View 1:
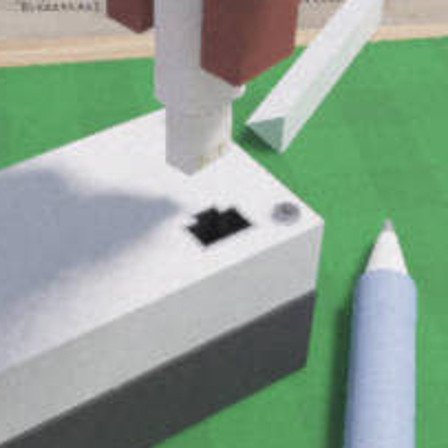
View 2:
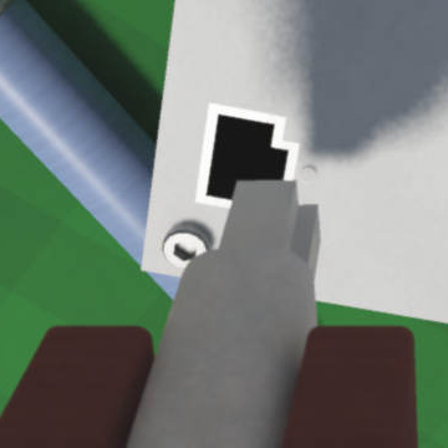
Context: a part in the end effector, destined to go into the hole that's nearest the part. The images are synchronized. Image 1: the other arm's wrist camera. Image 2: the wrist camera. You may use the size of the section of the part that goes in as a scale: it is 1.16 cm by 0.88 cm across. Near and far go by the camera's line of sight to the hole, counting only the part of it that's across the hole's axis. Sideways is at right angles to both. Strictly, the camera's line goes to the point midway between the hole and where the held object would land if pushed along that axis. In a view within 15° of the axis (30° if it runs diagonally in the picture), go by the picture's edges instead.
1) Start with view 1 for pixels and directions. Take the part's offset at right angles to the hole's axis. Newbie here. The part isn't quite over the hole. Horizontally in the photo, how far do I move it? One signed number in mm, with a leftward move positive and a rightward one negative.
-4.9 mm
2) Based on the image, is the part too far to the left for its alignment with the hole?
Yes
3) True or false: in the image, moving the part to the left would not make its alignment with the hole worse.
False
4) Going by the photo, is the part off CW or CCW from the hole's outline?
It's off 12° CCW.
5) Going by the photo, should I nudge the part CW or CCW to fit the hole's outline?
Nudge it 12° CW.
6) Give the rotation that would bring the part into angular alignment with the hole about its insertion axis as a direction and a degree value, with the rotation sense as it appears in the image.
clockwise 12 deg
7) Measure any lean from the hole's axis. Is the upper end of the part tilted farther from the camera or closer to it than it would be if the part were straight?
farther
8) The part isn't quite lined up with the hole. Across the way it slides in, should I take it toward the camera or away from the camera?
toward
